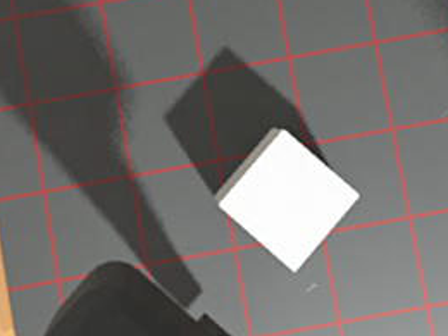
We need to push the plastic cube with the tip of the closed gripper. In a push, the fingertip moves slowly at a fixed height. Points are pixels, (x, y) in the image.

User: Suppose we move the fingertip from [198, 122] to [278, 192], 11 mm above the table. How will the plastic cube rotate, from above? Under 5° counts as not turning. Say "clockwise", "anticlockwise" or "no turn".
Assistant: no turn
